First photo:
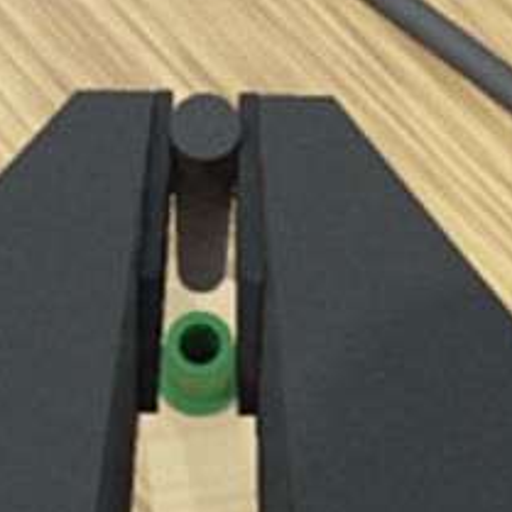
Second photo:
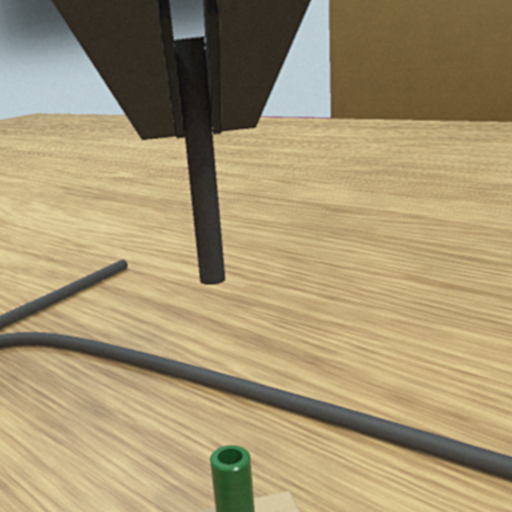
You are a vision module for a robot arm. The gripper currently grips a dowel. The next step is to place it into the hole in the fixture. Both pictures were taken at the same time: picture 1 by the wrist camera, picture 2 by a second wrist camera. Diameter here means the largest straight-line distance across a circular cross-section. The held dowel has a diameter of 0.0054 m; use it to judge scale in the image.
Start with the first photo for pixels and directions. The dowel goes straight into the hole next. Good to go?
Yes. It's lined up and straight, so slide it straight in.
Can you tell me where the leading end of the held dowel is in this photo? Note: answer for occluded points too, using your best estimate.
(201, 269)
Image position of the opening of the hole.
(199, 344)
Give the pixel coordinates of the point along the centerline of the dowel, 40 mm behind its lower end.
(204, 153)
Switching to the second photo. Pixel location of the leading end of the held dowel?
(212, 280)
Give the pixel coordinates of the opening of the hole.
(230, 456)
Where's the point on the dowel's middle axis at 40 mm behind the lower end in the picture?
(193, 77)
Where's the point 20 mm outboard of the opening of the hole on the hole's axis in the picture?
(222, 382)
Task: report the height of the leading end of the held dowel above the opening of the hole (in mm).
44.4 mm
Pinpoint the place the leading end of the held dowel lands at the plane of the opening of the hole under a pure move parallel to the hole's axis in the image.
(229, 456)
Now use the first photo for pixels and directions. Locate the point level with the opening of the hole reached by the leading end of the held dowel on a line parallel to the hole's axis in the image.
(199, 343)
